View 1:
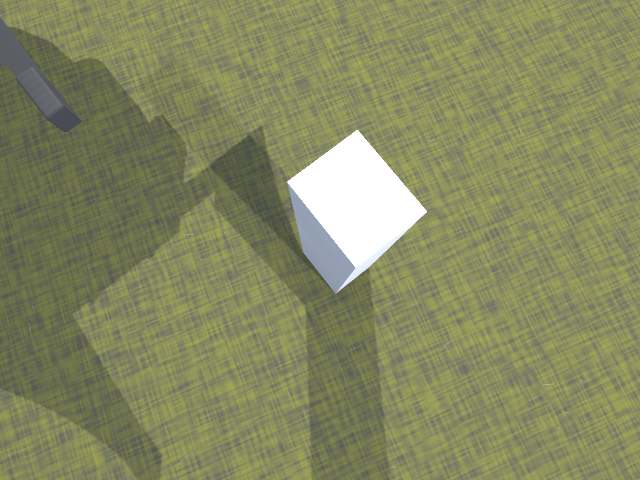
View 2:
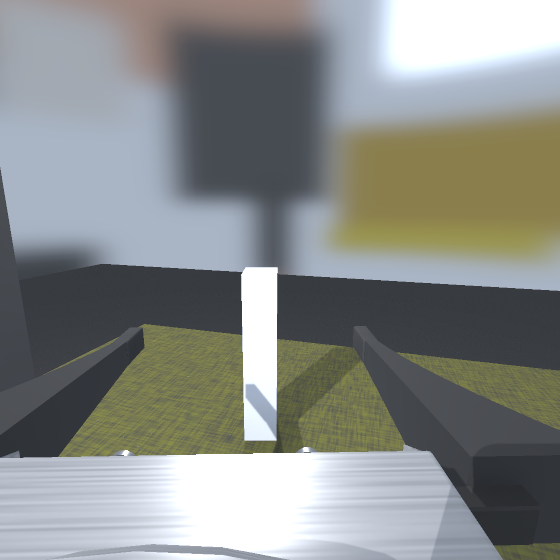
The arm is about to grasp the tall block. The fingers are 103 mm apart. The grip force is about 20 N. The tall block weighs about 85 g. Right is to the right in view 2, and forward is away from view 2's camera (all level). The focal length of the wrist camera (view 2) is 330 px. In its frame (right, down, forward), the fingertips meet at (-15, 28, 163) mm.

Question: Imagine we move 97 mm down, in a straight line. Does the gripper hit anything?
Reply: Yes.
